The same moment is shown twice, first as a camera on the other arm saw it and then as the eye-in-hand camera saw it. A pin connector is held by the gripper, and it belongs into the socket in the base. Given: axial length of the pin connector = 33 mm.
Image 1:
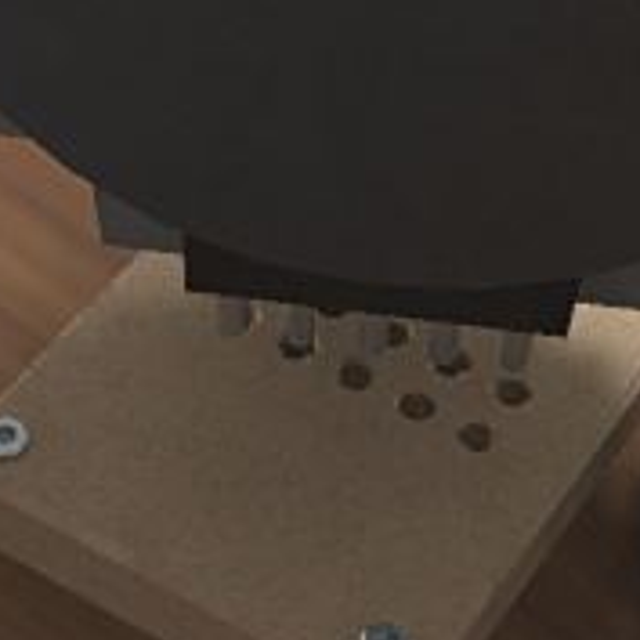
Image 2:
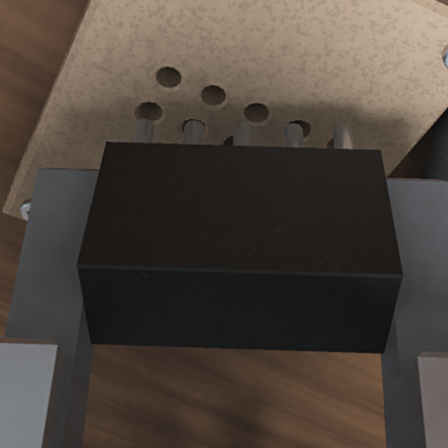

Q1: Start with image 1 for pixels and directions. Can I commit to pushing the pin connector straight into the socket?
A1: No. Twist the pin connector 25.2° clockwise, as seen from its rear end. Then push it straight in.
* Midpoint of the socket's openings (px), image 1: (374, 351)
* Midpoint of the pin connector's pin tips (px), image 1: (374, 319)
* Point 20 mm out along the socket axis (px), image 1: (390, 216)
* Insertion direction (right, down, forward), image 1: [-0.04, 0.50, 0.87]
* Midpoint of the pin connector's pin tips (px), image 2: (243, 147)
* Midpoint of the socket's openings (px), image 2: (245, 131)
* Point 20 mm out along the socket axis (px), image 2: (243, 216)
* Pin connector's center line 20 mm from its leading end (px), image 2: (240, 238)
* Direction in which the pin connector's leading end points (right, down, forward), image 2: [0.03, -0.64, 0.76]
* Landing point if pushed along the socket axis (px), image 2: (243, 129)
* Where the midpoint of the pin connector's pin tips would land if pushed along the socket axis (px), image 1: (371, 349)
